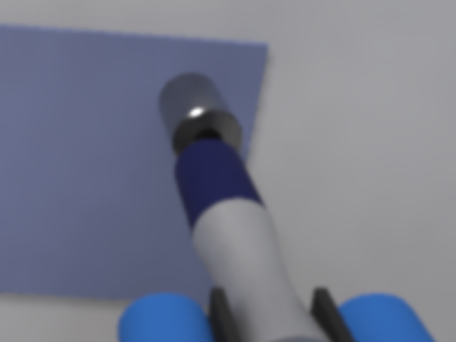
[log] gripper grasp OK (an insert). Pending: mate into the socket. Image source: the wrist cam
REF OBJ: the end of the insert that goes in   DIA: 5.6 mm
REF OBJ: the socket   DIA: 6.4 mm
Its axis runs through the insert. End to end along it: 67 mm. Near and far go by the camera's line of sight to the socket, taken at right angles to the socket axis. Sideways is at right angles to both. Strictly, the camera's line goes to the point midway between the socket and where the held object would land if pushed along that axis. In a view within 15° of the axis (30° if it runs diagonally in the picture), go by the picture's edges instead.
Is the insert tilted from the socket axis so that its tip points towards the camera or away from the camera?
towards
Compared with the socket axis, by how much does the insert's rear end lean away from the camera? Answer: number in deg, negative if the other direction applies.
2
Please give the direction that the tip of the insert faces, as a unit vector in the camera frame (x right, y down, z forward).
[0.00, -0.43, 0.90]
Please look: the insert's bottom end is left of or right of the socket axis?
left
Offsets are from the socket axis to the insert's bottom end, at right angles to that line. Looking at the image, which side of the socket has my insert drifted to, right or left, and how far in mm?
Left, 2.2 mm
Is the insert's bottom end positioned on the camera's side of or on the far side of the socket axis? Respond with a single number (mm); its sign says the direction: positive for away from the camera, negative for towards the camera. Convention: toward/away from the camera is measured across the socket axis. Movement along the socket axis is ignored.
0.1
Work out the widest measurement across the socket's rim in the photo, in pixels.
30 px
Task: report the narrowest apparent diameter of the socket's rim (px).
27 px
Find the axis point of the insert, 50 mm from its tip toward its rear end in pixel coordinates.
(258, 296)
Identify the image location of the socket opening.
(208, 142)
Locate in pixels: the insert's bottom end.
(200, 150)
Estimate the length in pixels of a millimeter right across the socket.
4.8
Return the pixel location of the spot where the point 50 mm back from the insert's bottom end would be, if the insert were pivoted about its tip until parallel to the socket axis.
(259, 284)
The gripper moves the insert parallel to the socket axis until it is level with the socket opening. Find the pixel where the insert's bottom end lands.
(198, 146)
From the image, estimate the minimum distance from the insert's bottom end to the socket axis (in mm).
2.2 mm
